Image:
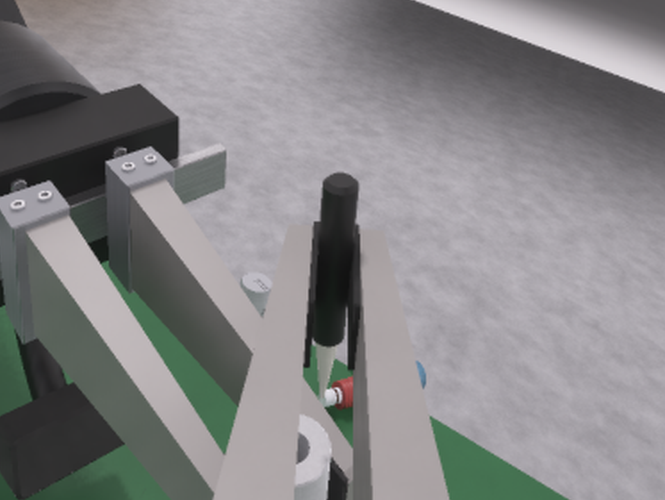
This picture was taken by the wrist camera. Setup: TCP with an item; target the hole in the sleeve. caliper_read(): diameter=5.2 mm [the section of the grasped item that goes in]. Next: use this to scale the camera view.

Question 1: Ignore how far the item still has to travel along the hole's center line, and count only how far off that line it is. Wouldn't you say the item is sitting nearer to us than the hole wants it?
No
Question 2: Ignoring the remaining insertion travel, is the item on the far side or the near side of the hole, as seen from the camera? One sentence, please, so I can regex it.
It is on the far side.
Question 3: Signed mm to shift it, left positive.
5.8 mm
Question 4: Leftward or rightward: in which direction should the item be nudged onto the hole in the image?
Leftward
